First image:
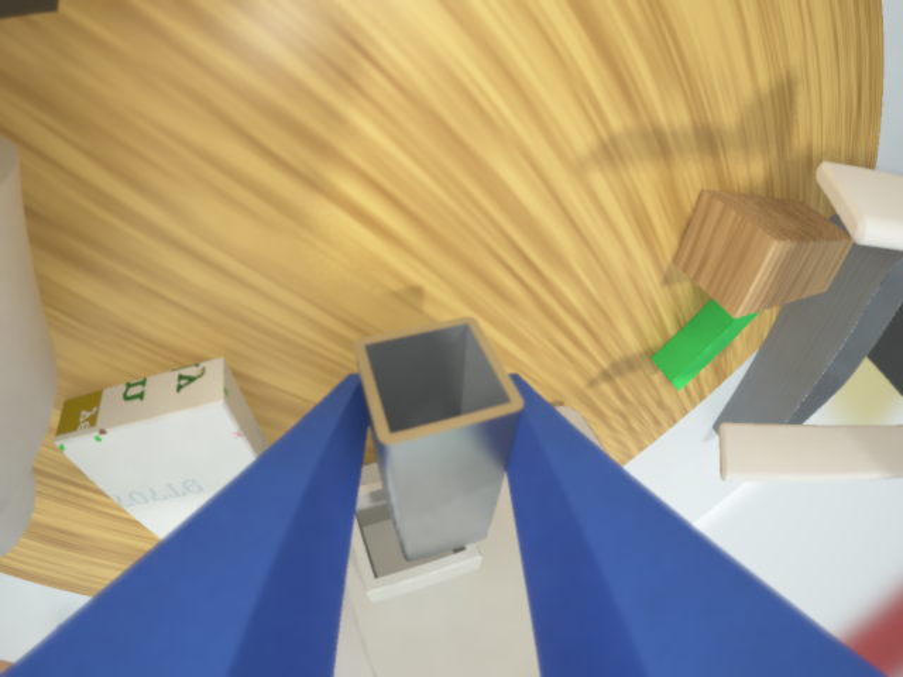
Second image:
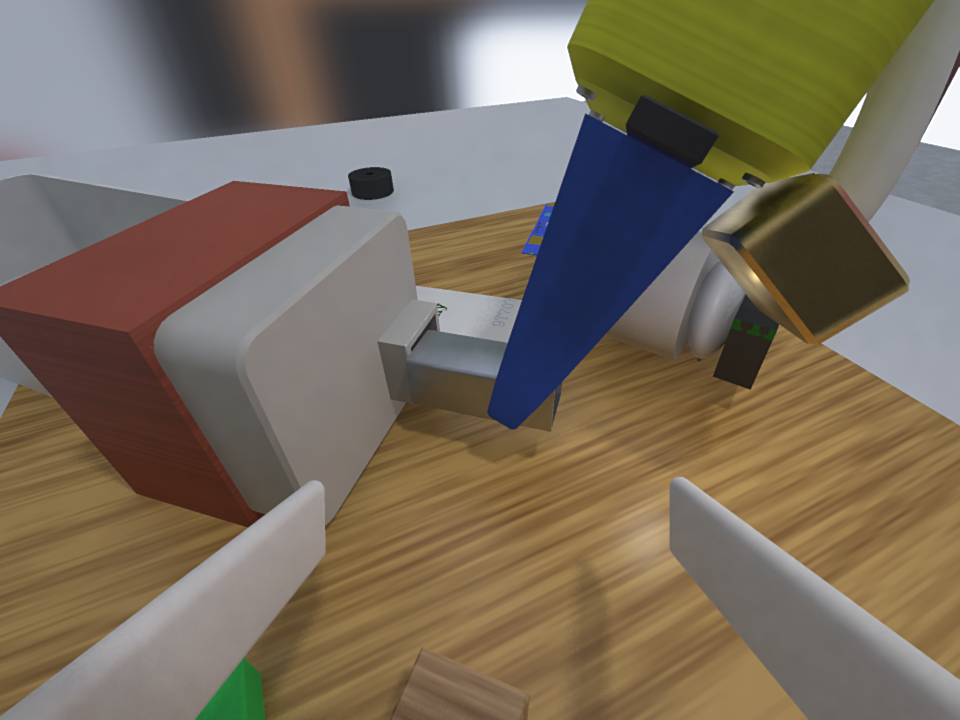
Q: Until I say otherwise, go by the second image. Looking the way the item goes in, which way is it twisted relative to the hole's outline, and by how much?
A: Clockwise, 2°
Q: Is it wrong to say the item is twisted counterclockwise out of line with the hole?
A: Yes
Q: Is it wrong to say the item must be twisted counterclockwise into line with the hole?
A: No
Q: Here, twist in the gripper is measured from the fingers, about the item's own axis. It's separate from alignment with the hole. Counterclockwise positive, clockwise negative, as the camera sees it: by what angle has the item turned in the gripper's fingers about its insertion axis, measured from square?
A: 17°
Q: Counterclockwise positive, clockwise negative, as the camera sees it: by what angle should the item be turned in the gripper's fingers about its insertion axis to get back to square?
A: -17°
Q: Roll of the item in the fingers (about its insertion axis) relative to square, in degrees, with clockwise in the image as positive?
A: -17°
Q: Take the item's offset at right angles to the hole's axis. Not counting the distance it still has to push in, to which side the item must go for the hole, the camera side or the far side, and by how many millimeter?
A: To the far side, 5.0 mm.
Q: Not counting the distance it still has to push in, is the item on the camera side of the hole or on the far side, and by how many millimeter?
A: On the camera side, 5.0 mm.
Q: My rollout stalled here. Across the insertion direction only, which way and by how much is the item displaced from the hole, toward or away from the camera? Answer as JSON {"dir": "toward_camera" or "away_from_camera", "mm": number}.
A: {"dir": "toward_camera", "mm": 5.0}
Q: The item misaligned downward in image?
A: Yes
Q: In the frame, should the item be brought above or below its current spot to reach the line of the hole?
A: Above
